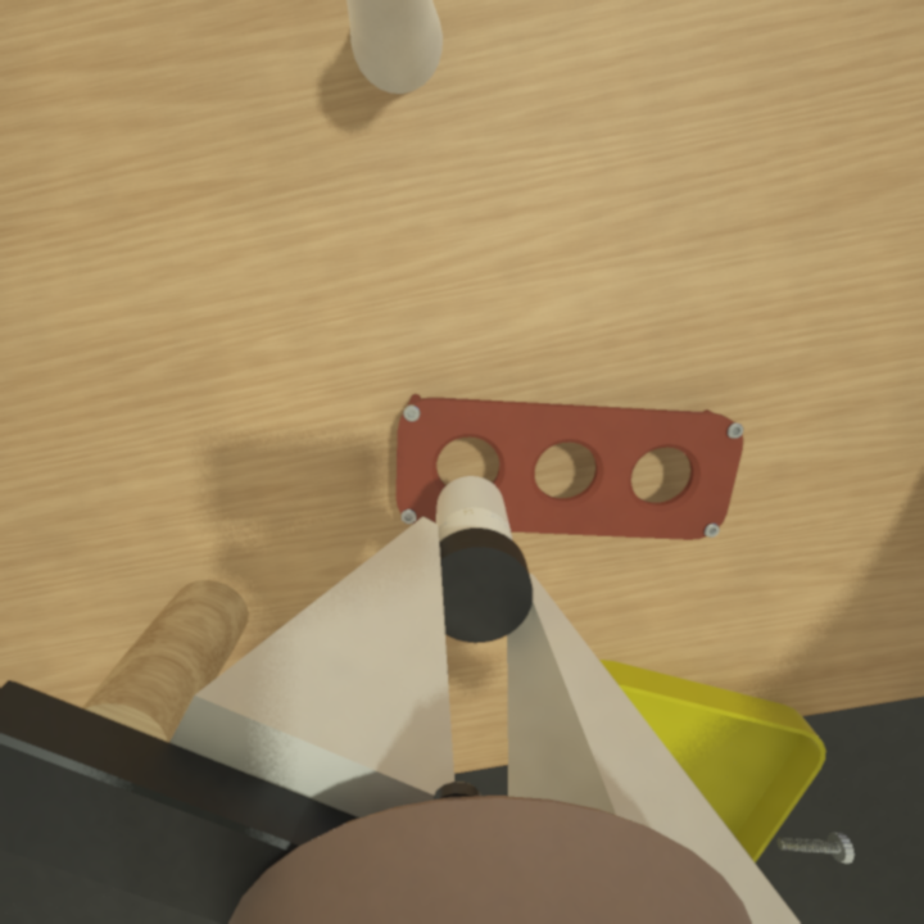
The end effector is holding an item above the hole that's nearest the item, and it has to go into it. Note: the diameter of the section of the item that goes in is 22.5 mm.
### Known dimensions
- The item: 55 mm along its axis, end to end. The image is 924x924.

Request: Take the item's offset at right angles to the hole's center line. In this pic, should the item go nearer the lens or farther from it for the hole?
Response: Nearer

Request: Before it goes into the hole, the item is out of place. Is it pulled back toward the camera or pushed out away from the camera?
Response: Pushed out

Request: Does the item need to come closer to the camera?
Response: Yes.
